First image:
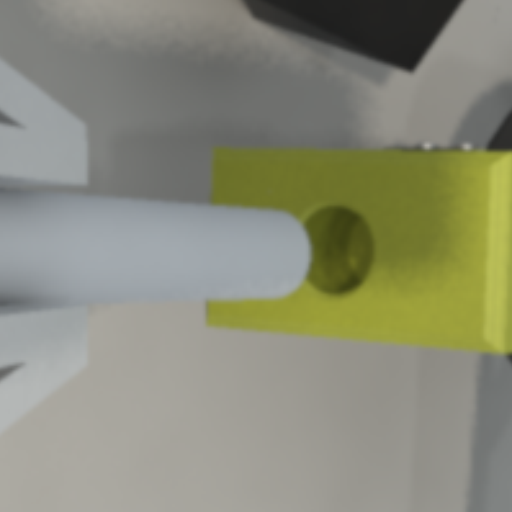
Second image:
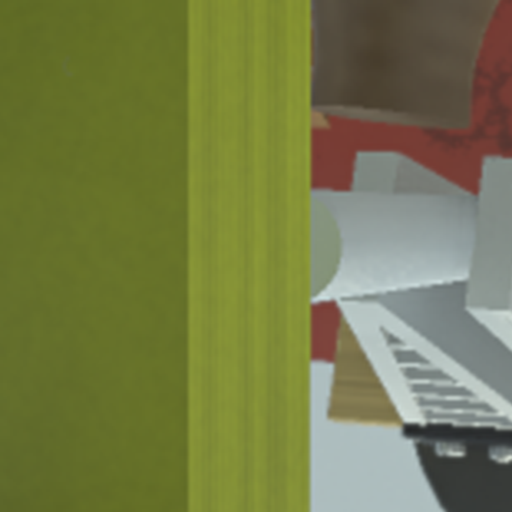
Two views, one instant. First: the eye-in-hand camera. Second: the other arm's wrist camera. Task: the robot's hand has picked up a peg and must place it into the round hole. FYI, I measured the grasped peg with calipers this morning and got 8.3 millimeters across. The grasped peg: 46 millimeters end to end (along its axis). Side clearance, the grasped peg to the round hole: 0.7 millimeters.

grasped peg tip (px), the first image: [273, 254]
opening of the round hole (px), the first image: [331, 250]
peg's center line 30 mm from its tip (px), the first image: [30, 248]
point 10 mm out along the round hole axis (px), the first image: [277, 250]
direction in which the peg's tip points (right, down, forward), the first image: [0.42, 0.03, 0.91]
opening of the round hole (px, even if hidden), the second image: [172, 195]
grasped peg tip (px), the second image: [286, 247]
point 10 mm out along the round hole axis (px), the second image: [248, 197]
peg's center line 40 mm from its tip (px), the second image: [457, 237]
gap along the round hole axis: 16 mm
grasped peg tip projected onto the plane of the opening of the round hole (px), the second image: [174, 252]
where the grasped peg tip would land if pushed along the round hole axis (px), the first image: [358, 252]
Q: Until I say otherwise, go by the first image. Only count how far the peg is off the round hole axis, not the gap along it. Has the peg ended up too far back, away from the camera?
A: No
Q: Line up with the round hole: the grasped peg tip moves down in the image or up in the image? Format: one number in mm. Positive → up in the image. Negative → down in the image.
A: 0
